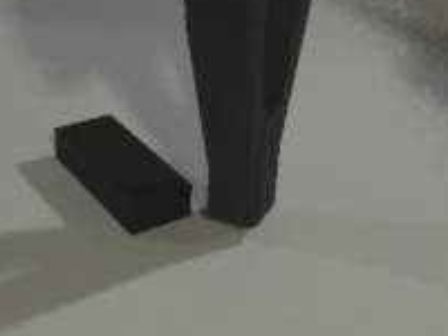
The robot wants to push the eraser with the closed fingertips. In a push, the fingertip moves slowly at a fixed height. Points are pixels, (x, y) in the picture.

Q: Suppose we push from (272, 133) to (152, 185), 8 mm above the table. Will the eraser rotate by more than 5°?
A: Yes.
